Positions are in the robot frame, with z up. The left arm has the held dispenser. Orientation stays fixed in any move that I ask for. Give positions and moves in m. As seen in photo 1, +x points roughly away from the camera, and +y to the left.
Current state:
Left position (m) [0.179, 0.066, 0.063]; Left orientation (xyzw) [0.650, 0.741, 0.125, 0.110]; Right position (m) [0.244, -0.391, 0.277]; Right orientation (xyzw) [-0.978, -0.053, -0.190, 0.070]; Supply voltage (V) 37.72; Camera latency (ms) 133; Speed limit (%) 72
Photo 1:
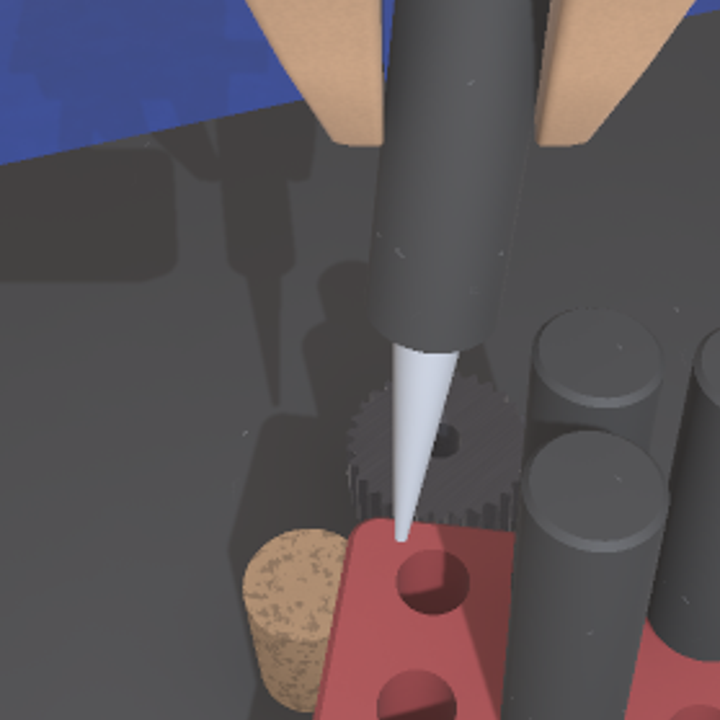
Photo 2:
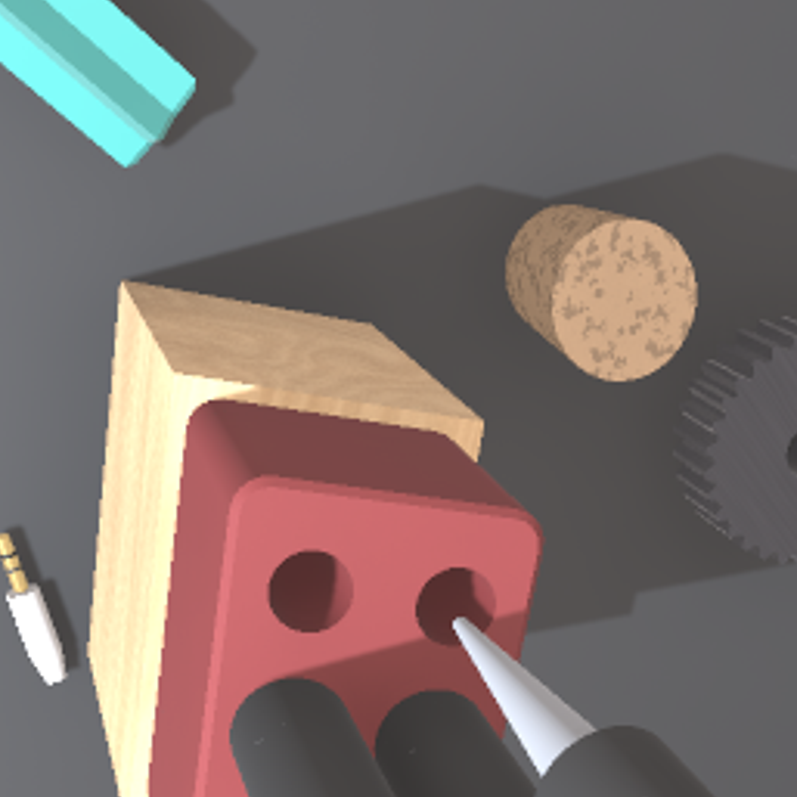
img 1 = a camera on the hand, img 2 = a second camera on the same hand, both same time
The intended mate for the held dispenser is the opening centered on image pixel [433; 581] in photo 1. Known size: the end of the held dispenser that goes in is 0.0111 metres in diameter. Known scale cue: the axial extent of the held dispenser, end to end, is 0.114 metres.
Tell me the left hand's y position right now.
0.066

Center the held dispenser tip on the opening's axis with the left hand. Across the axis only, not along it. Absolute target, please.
[0.186, 0.061, 0.063]

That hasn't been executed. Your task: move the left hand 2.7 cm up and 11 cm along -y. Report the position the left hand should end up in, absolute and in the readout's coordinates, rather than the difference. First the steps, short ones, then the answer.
Now at [0.179, 0.066, 0.063]
Move by [0.000, -0.110, 0.027]
x: 0.179 + 0.000 = 0.179
y: 0.066 - 0.110 = -0.044
z: 0.063 + 0.027 = 0.090
Answer: [0.179, -0.044, 0.090]
